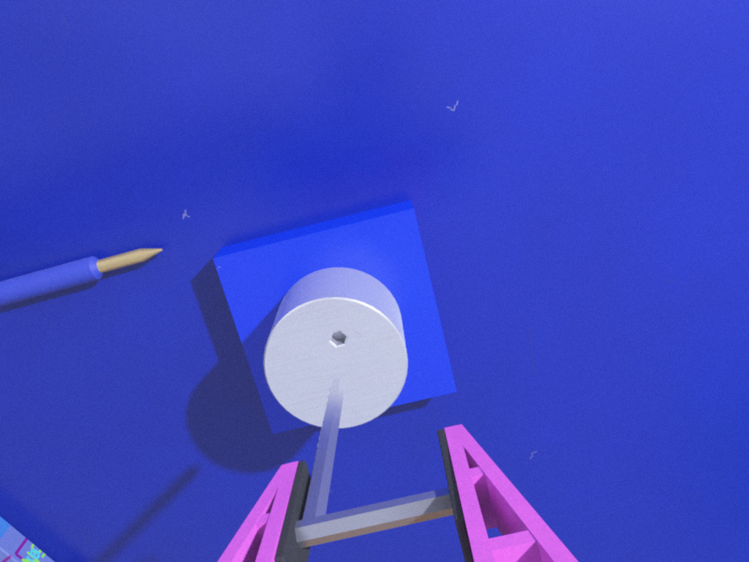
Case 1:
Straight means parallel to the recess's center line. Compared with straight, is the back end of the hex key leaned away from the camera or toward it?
Toward the camera
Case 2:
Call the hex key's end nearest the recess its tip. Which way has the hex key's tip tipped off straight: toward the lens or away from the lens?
Away from the lens, by 6°.
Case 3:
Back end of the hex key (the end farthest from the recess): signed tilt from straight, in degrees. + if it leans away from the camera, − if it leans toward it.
-6°
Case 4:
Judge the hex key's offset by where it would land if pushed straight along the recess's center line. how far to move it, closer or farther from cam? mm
closer, 2.7 mm
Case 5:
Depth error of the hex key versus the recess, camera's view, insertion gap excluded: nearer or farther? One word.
farther
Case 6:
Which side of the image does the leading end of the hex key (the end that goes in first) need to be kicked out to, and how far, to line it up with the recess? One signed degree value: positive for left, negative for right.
2°
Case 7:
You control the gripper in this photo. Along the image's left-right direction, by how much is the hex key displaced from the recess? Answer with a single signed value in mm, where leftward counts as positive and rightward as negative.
-1.1 mm
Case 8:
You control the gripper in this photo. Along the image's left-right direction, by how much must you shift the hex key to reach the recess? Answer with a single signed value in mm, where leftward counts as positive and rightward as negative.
+1.1 mm
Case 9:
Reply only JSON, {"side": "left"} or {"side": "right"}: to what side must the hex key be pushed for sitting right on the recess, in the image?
{"side": "left"}
